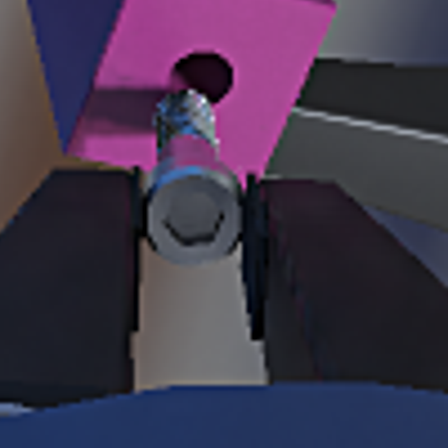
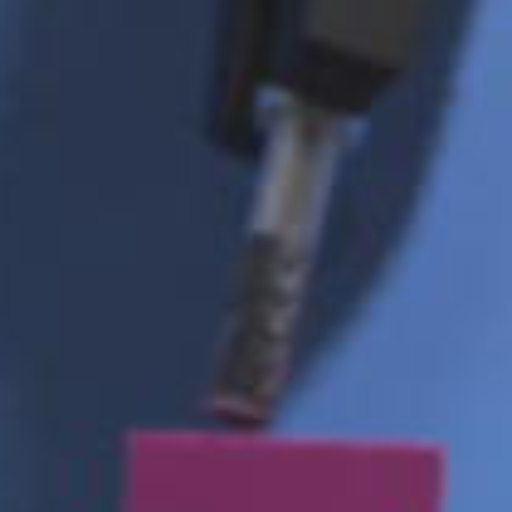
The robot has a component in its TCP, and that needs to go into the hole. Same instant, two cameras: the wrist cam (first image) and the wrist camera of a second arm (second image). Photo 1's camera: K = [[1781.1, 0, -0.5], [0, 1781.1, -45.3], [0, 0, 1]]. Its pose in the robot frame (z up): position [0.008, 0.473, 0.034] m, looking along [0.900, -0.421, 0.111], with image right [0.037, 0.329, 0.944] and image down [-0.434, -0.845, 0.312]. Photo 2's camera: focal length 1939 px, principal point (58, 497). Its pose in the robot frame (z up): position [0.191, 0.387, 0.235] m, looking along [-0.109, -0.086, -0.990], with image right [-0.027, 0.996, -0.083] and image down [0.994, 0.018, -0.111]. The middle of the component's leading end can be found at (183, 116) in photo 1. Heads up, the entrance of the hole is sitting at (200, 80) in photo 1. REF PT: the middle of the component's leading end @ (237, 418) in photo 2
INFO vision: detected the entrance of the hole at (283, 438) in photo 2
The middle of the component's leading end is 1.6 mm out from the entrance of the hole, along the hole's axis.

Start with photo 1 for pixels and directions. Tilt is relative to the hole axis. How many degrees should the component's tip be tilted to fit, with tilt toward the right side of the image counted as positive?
-4°
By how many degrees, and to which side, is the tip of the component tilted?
4° to the right
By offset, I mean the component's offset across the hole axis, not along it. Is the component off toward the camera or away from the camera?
away from the camera
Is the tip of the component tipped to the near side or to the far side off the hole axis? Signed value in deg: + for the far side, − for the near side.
18
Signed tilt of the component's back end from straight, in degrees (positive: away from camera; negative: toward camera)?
-18°
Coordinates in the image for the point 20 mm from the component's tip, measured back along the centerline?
(189, 180)
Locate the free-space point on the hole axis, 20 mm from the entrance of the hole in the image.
(242, 191)
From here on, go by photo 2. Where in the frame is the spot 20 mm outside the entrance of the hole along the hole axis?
(292, 191)
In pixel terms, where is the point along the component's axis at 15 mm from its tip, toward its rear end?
(278, 248)
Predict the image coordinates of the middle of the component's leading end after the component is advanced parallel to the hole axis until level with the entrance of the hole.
(236, 437)
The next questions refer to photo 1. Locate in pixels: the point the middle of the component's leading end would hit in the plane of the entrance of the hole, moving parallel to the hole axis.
(181, 108)
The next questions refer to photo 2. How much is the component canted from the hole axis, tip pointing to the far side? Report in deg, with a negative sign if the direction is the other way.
-15
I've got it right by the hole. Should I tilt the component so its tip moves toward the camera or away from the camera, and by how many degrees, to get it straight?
Tip away from the camera, 15°
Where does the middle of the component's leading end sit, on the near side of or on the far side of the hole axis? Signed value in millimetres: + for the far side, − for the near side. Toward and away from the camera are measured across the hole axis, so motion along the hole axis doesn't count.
1
